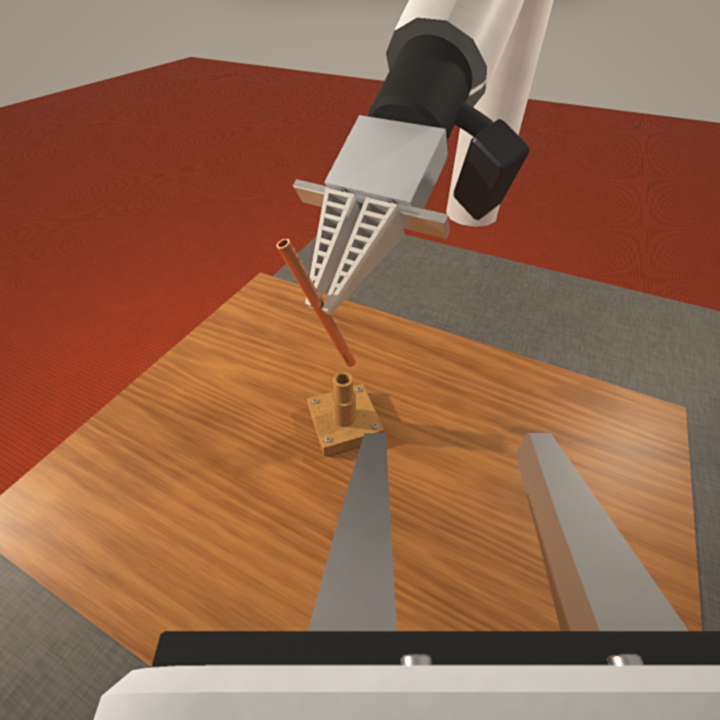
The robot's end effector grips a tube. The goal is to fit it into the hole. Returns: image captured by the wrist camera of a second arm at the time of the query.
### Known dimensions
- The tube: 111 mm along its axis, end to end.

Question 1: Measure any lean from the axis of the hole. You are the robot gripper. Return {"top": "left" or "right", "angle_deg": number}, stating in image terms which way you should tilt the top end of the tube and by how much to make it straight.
{"top": "right", "angle_deg": 18}

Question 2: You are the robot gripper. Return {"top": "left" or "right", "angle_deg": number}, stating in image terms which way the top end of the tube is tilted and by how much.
{"top": "left", "angle_deg": 18}

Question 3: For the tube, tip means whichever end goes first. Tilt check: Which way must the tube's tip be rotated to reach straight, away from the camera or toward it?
The tip must be rotated 6° toward the camera.

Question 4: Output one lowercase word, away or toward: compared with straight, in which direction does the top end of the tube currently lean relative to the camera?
toward

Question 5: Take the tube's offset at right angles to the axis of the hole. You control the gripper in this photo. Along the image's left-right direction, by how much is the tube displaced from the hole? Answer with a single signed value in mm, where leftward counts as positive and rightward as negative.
-6.1 mm

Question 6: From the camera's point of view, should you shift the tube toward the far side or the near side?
The near side

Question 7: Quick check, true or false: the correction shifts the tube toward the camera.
True

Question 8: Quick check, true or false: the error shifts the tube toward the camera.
False
